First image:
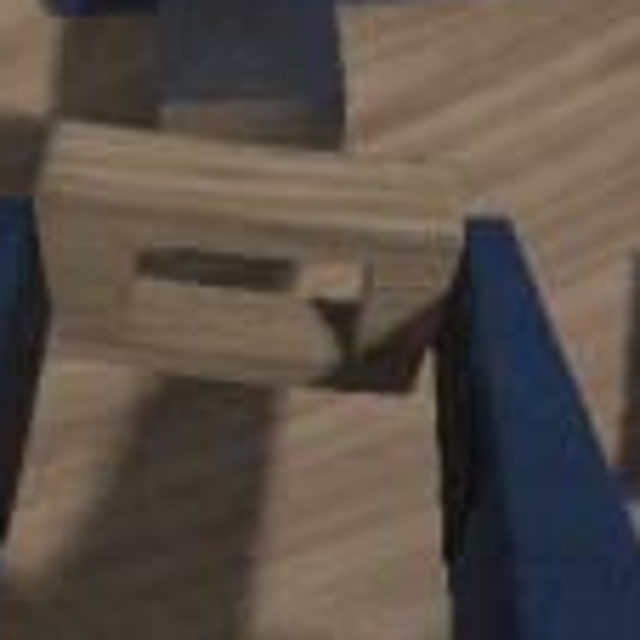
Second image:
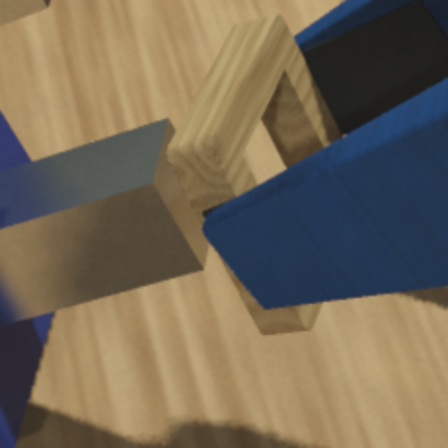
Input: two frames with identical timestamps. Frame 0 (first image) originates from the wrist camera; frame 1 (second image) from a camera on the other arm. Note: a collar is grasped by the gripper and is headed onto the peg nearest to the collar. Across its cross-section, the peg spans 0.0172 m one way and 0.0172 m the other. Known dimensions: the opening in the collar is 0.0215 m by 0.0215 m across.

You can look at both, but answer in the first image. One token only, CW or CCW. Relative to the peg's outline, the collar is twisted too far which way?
CW

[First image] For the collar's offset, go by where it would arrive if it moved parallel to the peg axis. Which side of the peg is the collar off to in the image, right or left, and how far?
Left, 0.8 mm

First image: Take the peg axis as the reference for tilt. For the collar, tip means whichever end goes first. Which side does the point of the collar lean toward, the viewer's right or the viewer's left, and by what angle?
The viewer's right, 10.6°

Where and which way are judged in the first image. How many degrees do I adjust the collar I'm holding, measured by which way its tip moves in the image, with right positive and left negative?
-10.6°

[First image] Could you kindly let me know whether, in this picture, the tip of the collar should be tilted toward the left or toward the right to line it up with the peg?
The tip should be tilted toward the left.
